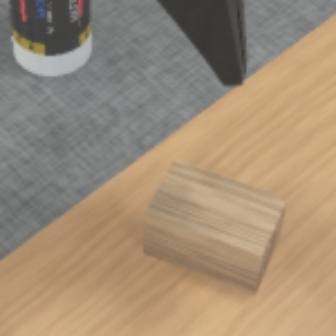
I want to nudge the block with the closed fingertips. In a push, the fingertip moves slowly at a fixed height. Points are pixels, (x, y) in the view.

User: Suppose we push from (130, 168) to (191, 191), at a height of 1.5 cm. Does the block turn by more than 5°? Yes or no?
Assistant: Yes
